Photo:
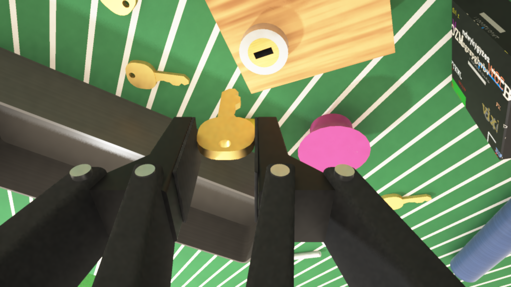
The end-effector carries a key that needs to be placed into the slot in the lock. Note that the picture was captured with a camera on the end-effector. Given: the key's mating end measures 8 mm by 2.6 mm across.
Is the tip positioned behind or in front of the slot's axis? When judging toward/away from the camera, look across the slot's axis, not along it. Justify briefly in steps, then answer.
Tip at (232, 91), slot at (263, 53)
Gap along the axis ≈ 16.8 mm
Pushed straight in, it lands at (238, 70)
Its miss has a component of 23.5 px away from the viewer
Scale that way ≈ 1.96 px/mm
Offset = 23.5 / 1.96 = 12.0 mm
So: Behind
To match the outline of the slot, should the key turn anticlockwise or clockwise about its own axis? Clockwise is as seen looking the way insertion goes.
Anticlockwise
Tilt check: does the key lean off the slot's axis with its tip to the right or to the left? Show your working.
Tip at (232, 91)
30 mm back along its center line: (226, 133)
If it were straight, that would be at (218, 139)
The difference has a component of 7.3 px to the right
At about 2.85 px/mm, that's 7.3 / 2.85 = 2.6 mm
Its rear end leans asin(2.6 / 30) = 5° that way, so its tip points to the left
So: Left
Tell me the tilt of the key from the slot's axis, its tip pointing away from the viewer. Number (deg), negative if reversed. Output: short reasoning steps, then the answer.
Tip at (232, 91)
30 mm back along its center line: (226, 133)
If it were straight, that would be at (218, 139)
The difference has a component of 6.9 px toward the viewer
At about 2.01 px/mm, that's 6.9 / 2.01 = 3.4 mm
Its rear end leans asin(3.4 / 30) = 7° that way, so its tip points away from the viewer
So: +7
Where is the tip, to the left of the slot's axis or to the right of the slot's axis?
Left
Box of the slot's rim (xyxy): [253, 46, 273, 59]
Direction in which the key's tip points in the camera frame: [0.00, -0.63, 0.77]
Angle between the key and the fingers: 5°
